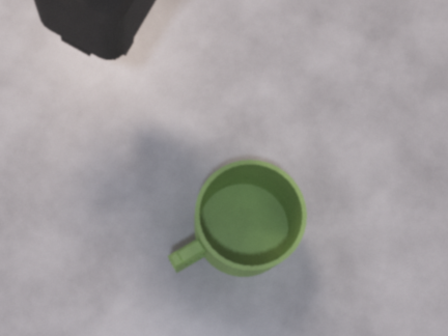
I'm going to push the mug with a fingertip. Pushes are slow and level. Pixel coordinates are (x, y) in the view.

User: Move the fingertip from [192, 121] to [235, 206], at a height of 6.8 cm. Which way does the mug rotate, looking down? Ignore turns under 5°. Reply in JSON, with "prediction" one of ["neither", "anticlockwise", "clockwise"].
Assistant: {"prediction": "neither"}
